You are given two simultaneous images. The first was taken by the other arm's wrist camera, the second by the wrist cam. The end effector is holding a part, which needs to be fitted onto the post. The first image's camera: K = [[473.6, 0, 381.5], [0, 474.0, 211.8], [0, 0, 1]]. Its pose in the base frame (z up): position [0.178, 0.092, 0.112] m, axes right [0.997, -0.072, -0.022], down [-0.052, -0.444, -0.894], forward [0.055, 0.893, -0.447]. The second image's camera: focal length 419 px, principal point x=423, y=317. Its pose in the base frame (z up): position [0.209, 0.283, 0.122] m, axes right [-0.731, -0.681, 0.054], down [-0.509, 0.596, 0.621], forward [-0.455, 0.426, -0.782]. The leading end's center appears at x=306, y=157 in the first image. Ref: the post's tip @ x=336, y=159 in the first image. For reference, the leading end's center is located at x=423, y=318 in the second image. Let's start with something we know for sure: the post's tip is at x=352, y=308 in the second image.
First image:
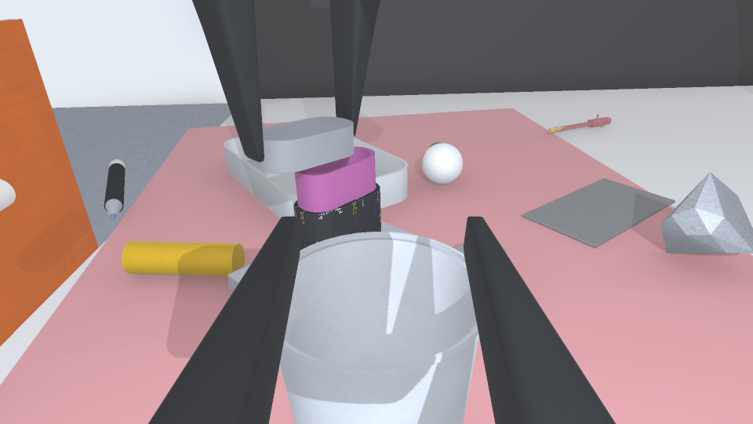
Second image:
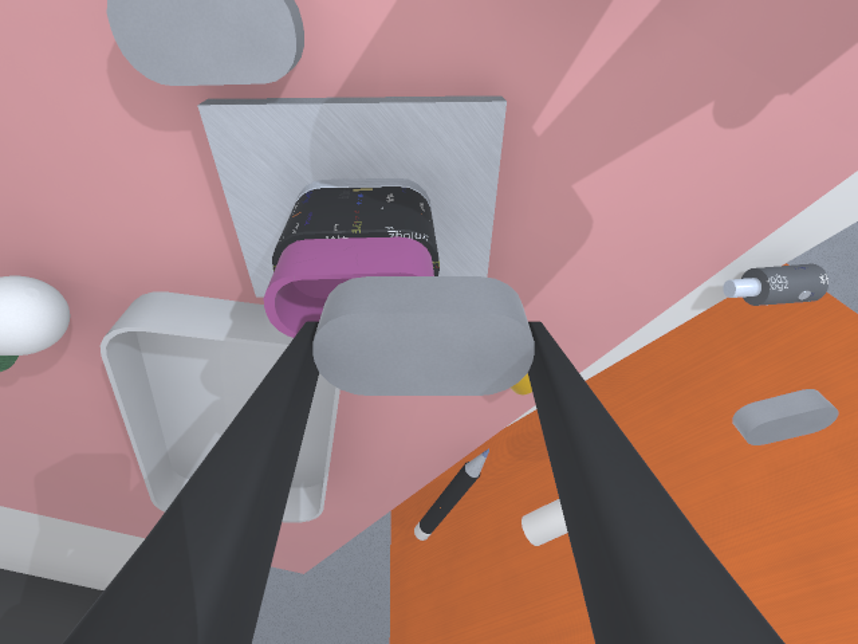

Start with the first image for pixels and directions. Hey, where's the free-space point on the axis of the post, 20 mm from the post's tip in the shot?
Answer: x=333, y=125
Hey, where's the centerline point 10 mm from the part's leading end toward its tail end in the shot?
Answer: x=305, y=139
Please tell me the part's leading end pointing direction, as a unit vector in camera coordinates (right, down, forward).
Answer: [-0.02, 0.91, 0.41]
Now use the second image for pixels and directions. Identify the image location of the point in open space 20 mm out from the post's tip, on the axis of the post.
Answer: x=346, y=352
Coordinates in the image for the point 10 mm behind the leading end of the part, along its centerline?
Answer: x=423, y=341
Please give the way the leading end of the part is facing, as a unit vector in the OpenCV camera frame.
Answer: [0.00, -0.62, 0.78]
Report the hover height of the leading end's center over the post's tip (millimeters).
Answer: 7.5
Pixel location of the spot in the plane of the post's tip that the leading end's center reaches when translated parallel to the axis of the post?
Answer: x=422, y=303
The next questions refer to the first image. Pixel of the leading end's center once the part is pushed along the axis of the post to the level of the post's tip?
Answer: x=307, y=170
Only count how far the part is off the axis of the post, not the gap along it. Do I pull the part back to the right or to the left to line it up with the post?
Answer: right
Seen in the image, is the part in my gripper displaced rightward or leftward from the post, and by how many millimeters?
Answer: Leftward, 16.2 mm
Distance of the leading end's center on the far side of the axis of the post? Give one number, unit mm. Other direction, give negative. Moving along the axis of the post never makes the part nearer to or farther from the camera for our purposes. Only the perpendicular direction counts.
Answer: -14.2
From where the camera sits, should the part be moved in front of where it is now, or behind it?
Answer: behind
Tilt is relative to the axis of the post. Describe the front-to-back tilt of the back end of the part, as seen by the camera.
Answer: Leaning away from the camera
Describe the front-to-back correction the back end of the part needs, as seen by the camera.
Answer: Leaning toward the camera
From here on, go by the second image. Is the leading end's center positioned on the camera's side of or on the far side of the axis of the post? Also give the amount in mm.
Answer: 2.4 mm to the camera's side
